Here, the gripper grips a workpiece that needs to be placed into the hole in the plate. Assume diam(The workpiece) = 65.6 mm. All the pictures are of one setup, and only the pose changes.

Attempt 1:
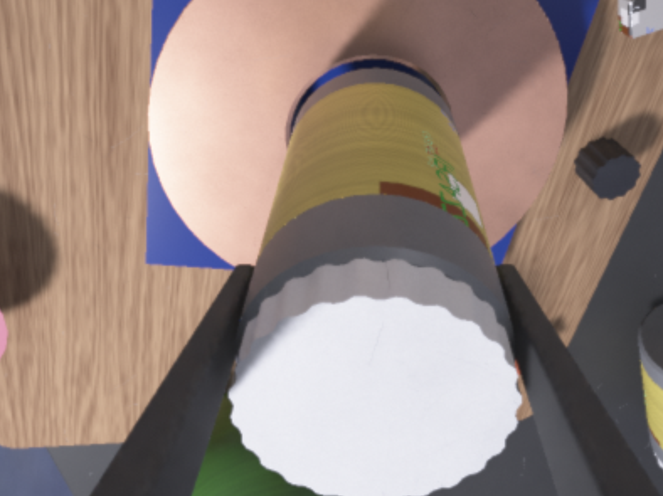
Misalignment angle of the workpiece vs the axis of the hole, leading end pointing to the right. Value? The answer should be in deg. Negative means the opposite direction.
7

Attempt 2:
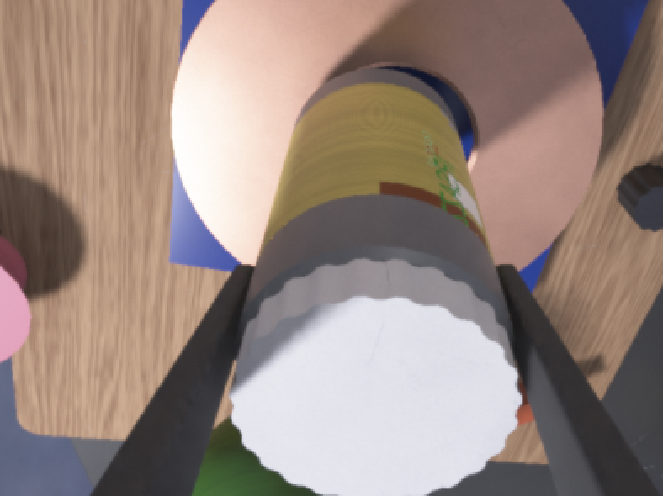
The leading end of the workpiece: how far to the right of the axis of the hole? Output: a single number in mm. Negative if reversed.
-6.8
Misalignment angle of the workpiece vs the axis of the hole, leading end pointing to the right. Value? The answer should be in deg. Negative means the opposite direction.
0

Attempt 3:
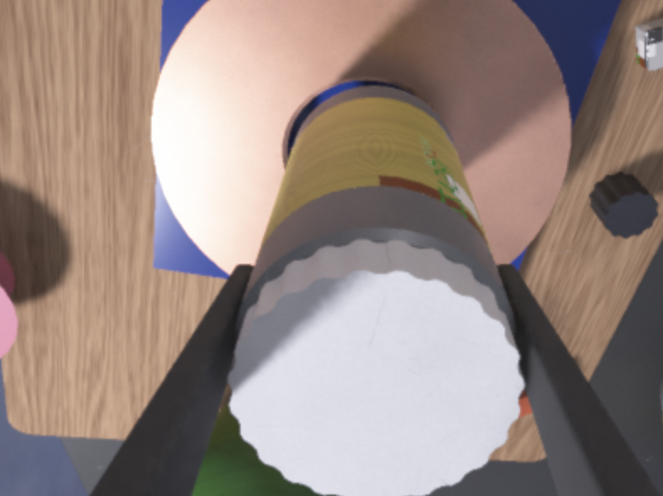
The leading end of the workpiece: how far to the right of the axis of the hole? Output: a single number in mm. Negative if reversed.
3.3
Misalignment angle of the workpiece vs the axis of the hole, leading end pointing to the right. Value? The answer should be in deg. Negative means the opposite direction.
0

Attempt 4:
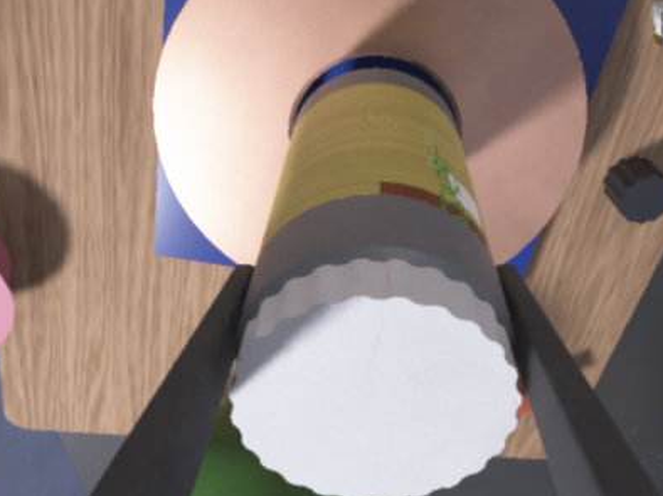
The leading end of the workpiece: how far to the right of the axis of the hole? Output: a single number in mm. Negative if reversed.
0.0
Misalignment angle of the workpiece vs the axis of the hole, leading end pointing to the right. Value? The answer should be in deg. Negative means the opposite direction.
0
